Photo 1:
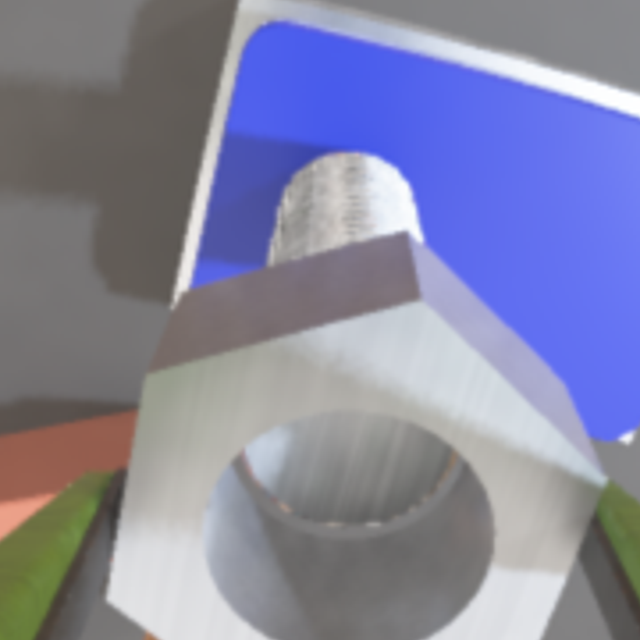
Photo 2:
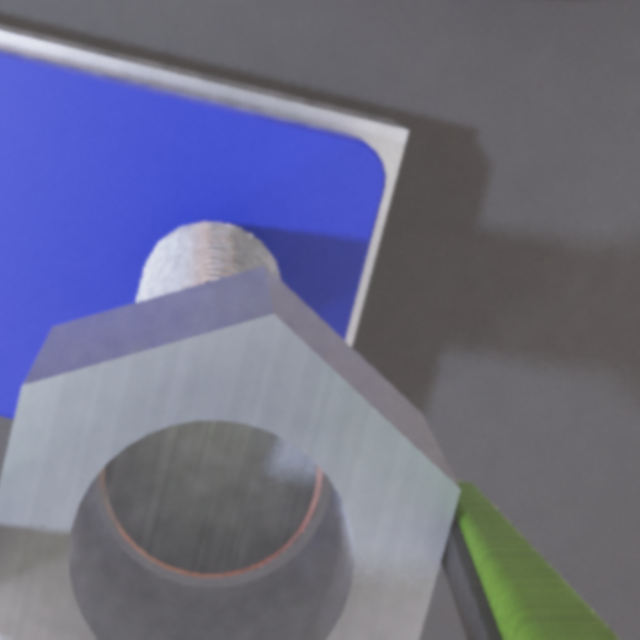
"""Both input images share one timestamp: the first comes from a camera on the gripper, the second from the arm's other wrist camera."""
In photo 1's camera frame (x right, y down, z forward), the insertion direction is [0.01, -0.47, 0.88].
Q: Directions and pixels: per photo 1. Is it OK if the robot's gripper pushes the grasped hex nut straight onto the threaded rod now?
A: Yes. It's lined up and straight, so guide it straight on.
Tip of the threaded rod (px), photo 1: (349, 432)
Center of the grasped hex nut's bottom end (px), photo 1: (348, 435)
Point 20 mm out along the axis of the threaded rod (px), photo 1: (350, 537)
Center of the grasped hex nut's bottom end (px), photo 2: (212, 472)
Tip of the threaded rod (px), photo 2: (210, 473)
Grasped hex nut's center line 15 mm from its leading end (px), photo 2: (211, 532)
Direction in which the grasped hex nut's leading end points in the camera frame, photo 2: [0.00, -0.12, 0.99]
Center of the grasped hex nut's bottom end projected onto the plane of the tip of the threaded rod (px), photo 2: (212, 471)
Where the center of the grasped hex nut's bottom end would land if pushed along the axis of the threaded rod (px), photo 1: (348, 434)
